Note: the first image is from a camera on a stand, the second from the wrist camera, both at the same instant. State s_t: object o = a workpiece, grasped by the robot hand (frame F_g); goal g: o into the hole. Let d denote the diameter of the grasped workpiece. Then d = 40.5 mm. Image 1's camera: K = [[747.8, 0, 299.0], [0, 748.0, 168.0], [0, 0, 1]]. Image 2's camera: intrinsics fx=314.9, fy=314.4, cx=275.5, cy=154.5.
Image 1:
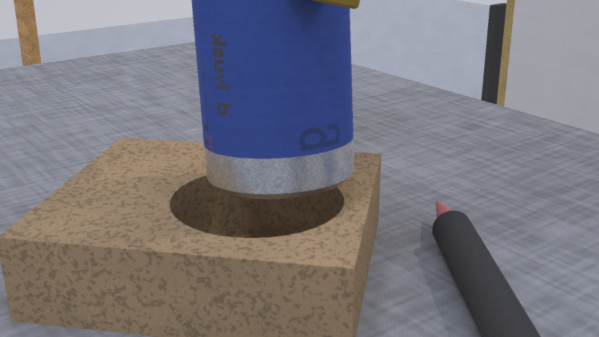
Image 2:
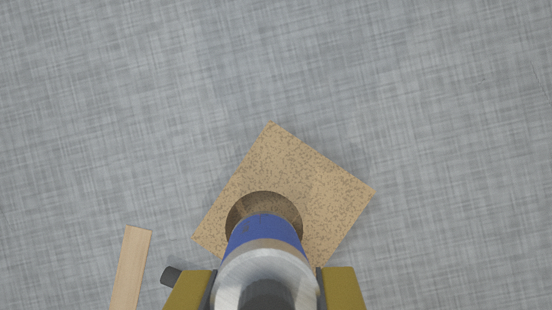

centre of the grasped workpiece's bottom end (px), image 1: (281, 178)
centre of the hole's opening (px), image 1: (257, 199)
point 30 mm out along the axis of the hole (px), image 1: (254, 93)
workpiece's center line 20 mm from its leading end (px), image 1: (277, 106)
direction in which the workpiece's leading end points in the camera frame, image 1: [0.05, 0.96, 0.28]
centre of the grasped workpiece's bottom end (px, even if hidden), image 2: (263, 243)
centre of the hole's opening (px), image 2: (263, 229)
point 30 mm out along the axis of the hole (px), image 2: (258, 244)
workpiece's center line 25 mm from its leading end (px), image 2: (264, 258)
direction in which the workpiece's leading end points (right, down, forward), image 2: [-0.05, -0.02, 1.00]
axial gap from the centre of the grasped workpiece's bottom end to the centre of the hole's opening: 4.9 mm
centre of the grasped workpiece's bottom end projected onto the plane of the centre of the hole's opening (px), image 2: (264, 241)
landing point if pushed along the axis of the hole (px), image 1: (281, 194)
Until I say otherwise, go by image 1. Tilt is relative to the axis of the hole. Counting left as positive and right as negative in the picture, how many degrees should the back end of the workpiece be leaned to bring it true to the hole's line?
-2°
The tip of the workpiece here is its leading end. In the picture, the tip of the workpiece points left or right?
right
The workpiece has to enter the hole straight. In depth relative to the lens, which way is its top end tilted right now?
Away from the lens
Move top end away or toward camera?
toward
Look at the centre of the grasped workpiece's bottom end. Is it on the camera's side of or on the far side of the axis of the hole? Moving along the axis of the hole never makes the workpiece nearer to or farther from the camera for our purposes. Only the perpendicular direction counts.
far side
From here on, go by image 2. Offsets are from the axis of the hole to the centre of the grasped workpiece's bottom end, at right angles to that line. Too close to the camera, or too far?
Too far.
